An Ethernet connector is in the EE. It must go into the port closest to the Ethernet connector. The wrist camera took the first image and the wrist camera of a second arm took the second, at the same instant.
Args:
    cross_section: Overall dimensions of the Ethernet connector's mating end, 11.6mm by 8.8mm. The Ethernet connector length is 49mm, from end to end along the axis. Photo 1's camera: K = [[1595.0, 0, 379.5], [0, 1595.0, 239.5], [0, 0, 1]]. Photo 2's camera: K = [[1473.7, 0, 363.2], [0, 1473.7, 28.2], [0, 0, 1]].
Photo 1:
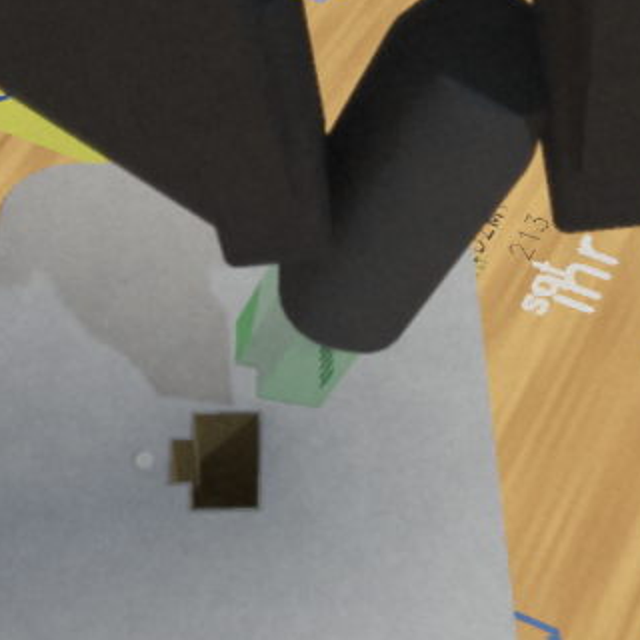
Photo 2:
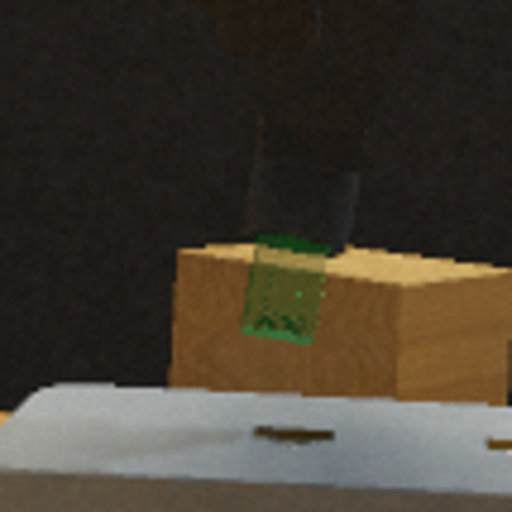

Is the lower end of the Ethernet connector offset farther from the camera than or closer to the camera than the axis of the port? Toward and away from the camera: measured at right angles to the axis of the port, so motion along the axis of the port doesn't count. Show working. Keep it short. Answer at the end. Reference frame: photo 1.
Photo 1: tip at (287, 352), port at (225, 460)
Photo 2: tip at (277, 336), port at (292, 434)
Let g be the gap along the axis, d the offset away from photo 1's camera, and s the offset to the right in photo 1
s ≈ 6.9 mm
In photo 1 it looks 10.0 mm out along the axis: 0.56 g + 0.83 d - 0.03 s = 10.0
In photo 2 it looks 14.8 mm out along the axis: 0.97 g - 0.01 d + 0.23 s = 14.8
Solving: g = 13.7 mm, d = 3.1 mm
Answer: Farther

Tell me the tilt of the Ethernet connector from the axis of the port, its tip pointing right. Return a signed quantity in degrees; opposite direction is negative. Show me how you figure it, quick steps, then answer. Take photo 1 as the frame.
Tip at (287, 352)
30 mm back along its center line: (401, 182)
If it were straight, that would be at (281, 139)
The difference has a component of 116.4 px right
At about 11.66 px/mm, that's 116.4 / 11.66 = 10.0 mm
Its top leans asin(10.0 / 30) = 19° that way, so its tip points left
Answer: -19

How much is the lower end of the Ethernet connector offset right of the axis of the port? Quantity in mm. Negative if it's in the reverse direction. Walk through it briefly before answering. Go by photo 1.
Tip at (287, 352), port at (225, 460)
Gap along the axis ≈ 13.5 mm
Pushed straight in, it lands at (290, 430)
Its miss has a component of 66.1 px right
Scale that way ≈ 9.53 px/mm
Offset = 66.1 / 9.53 = 6.9 mm
Answer: +6.9

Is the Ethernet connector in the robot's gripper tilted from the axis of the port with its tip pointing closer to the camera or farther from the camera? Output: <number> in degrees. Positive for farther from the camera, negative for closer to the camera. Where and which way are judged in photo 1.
+8
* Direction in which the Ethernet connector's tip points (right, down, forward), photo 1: [-0.37, 0.54, 0.76]
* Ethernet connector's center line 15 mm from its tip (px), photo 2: (293, 244)
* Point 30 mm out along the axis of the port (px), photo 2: (303, 237)
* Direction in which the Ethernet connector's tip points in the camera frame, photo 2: [-0.16, 0.91, -0.38]
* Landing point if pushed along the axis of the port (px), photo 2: (272, 423)
